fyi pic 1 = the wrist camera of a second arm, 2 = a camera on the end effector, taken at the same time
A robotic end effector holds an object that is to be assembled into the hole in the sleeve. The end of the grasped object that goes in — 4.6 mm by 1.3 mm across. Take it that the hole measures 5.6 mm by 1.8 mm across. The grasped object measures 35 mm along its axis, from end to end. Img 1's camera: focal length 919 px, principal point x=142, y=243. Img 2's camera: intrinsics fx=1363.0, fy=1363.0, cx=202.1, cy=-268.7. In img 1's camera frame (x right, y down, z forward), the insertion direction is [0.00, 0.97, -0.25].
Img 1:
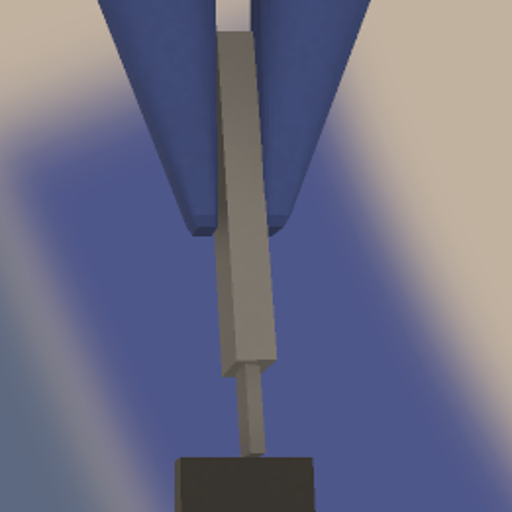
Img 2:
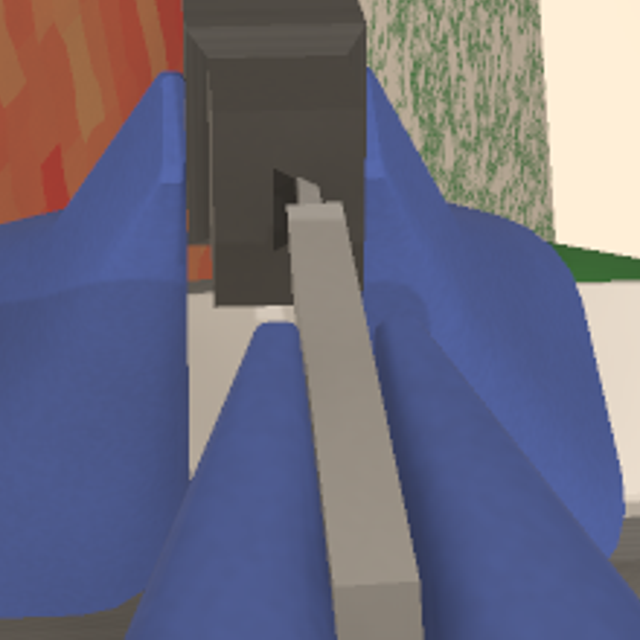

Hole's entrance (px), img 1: x=237, y=459
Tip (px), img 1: x=253, y=455
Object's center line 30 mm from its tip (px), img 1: x=231, y=100
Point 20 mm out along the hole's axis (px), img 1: x=231, y=208
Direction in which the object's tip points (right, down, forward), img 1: [0.03, 0.95, -0.30]
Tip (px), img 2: x=309, y=210
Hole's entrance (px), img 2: x=288, y=209
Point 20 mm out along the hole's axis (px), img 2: x=326, y=437
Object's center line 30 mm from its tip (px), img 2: x=367, y=584
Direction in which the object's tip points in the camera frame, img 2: [0.00, -0.14, 0.99]
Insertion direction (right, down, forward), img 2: [-0.03, -0.19, 0.98]
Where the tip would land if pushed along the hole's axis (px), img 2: x=309, y=207
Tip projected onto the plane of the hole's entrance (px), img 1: x=253, y=459
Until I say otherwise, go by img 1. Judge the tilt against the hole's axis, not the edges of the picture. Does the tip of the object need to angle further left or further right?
Further left
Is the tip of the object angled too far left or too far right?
Too far right
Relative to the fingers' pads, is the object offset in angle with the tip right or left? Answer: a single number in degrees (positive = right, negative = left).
2
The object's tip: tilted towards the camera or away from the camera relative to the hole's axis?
Towards
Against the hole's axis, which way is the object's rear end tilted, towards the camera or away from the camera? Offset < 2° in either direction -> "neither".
Away
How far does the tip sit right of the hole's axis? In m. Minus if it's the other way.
0.0012
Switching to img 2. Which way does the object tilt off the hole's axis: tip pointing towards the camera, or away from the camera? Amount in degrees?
Away, 3°
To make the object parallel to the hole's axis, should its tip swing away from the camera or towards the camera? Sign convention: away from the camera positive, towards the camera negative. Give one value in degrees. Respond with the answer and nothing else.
-3
